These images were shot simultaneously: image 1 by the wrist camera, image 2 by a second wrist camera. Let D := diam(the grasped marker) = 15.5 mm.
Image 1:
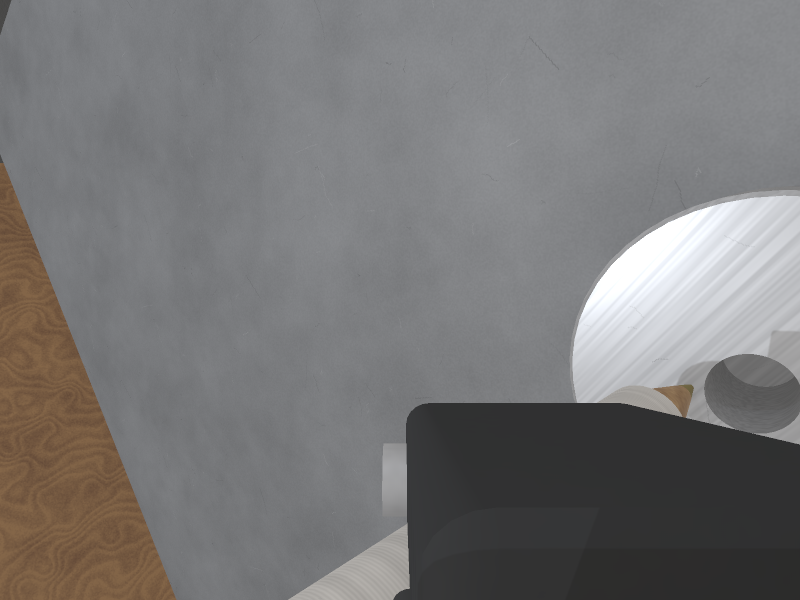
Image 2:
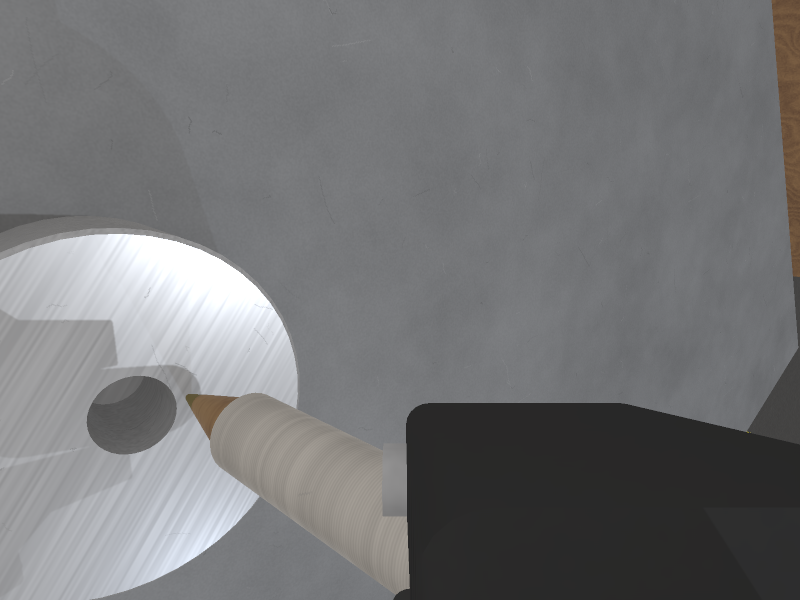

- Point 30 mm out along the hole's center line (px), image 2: [170, 479]
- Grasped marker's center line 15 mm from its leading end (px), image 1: [663, 408]
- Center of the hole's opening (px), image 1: [751, 394]
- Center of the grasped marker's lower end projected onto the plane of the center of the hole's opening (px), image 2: [188, 396]
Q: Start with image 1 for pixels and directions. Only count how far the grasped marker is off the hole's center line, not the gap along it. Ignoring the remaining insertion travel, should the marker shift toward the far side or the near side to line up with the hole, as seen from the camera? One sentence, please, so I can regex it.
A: It should shift toward the near side.
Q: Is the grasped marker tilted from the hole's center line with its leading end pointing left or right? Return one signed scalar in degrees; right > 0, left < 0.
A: 9
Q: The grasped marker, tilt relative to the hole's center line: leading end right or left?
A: Right
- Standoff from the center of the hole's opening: 0.3 mm
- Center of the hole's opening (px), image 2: [133, 415]
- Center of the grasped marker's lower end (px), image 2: [188, 397]
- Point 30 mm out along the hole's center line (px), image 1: [736, 452]
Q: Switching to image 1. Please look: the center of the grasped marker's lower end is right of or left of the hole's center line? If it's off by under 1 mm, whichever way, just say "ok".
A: Left
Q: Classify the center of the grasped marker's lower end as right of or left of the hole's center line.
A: Left
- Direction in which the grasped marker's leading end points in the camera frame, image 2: [-0.72, -0.15, 0.68]
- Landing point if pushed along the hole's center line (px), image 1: [690, 387]
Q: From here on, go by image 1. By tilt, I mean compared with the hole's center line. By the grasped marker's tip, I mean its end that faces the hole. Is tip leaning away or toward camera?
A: toward
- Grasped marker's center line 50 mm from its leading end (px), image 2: [332, 482]
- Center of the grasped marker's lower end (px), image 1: [689, 387]
